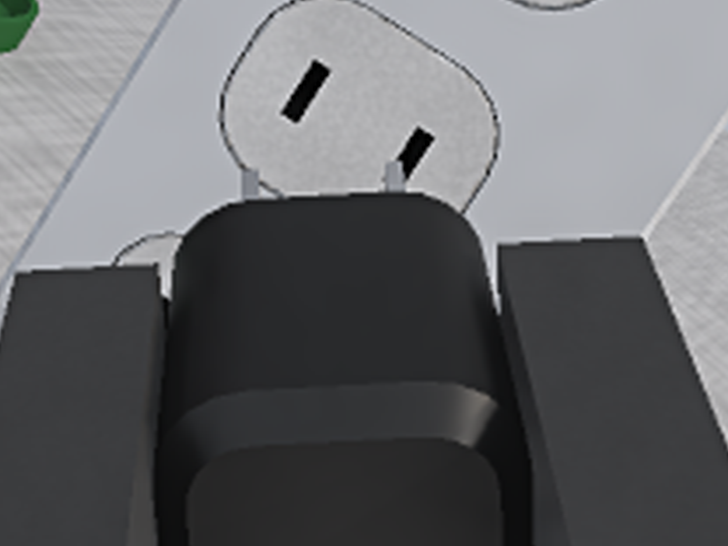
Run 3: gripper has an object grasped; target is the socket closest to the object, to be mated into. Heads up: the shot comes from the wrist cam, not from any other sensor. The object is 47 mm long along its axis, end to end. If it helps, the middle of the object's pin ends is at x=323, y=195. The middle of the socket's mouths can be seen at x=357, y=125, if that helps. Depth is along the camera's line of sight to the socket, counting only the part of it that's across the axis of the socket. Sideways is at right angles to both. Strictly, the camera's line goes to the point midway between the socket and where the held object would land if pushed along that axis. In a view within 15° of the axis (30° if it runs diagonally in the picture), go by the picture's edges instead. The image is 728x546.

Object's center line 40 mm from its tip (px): x=342, y=493
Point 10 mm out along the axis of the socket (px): x=344, y=150
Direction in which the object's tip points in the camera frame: [0.01, -0.31, 0.95]
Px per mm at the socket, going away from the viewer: 9.3
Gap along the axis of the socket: 0.0252 m
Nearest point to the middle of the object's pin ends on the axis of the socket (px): x=323, y=195
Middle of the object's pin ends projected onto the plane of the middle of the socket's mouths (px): x=357, y=125
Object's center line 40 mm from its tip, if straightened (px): x=238, y=371
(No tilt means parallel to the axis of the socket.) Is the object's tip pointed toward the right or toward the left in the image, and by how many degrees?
Toward the left, 14°
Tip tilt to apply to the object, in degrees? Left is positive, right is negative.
-14°
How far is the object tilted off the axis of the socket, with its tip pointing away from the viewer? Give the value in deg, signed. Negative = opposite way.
-7
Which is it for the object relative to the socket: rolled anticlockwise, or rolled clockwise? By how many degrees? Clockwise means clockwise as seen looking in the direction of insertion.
Anticlockwise, 34°
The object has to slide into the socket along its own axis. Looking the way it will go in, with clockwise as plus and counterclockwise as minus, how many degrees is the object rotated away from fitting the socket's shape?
-34°
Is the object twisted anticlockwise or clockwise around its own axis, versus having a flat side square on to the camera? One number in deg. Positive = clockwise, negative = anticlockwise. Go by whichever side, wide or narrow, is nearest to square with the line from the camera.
0
